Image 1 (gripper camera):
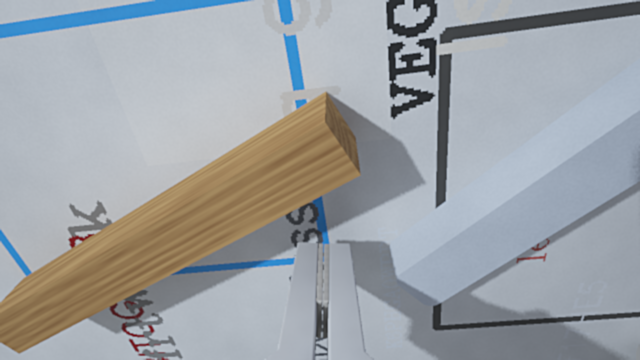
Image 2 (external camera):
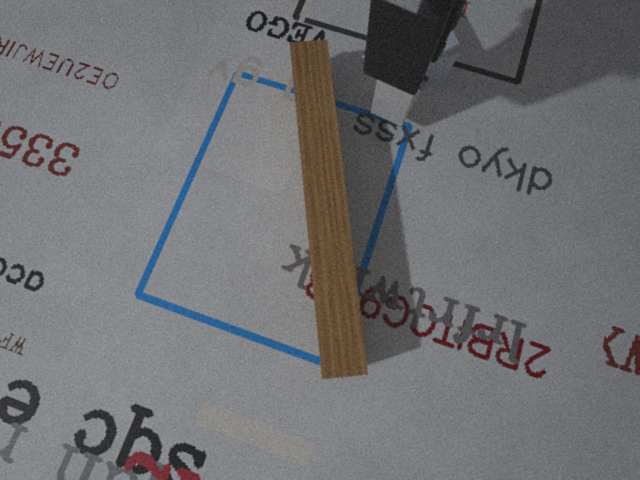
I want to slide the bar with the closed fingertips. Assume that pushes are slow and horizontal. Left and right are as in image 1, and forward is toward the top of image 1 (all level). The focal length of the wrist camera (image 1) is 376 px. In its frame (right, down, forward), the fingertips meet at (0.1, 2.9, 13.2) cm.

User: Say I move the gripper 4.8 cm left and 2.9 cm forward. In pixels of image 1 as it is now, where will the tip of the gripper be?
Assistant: (172, 190)

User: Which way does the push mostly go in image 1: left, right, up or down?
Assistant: left

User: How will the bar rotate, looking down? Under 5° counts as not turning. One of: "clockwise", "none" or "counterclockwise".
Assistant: counterclockwise
